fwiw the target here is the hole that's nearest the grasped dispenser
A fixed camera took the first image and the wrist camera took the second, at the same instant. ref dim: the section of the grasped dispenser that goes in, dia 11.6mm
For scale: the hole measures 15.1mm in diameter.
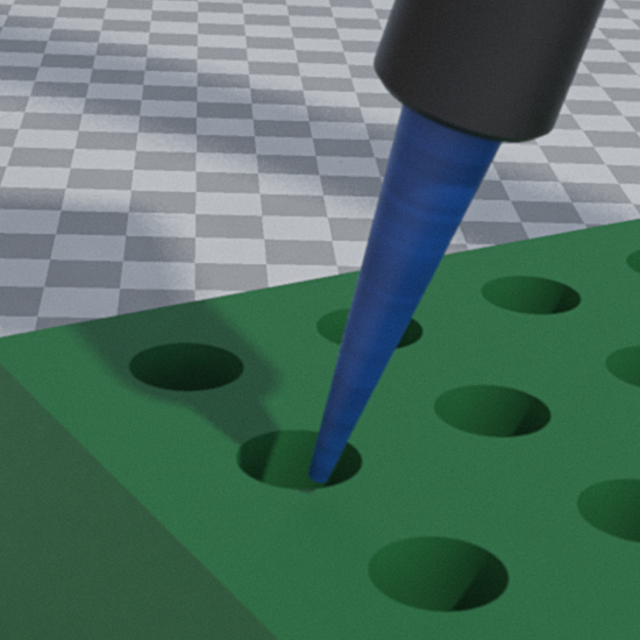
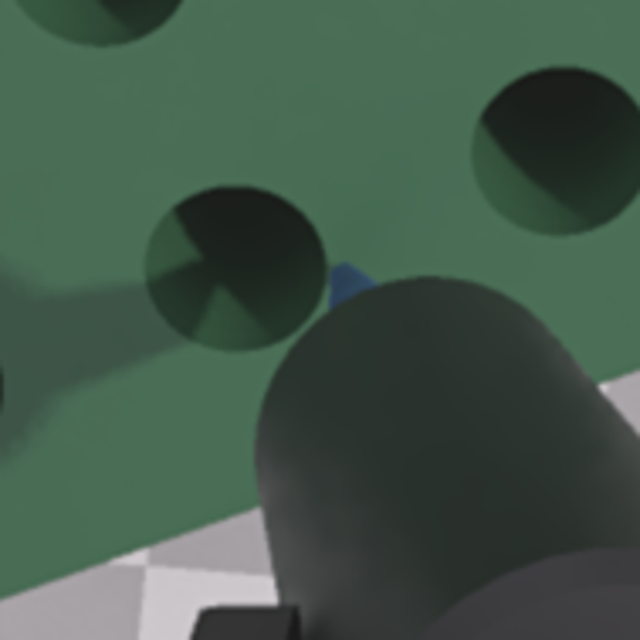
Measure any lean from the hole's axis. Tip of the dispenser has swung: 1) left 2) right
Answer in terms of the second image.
1
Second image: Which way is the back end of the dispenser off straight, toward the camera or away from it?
Toward the camera, by 14.9°.
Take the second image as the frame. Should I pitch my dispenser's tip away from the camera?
No.
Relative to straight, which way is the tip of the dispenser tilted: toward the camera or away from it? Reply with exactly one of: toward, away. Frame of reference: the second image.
away
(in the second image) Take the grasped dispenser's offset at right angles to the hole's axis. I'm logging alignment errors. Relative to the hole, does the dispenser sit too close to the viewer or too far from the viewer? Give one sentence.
It sits too close to the viewer.
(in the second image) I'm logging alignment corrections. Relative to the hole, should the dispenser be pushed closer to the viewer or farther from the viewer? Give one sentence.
It should be pushed farther from the viewer.
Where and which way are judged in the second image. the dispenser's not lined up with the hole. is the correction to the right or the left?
to the left
